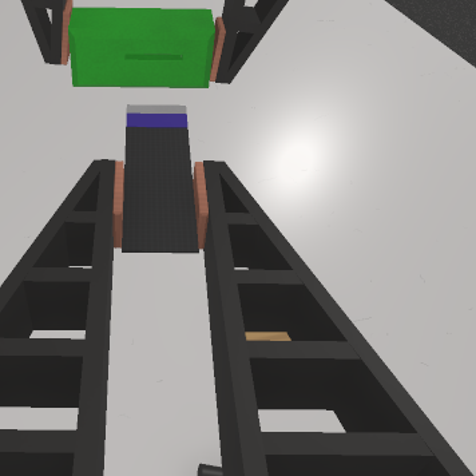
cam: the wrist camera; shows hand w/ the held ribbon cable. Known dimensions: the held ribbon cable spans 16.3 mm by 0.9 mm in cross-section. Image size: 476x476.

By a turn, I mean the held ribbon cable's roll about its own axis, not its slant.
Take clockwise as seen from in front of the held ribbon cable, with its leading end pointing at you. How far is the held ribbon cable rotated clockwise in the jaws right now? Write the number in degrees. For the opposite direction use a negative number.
0

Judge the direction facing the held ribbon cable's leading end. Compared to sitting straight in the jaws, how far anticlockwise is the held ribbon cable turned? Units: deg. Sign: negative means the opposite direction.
0
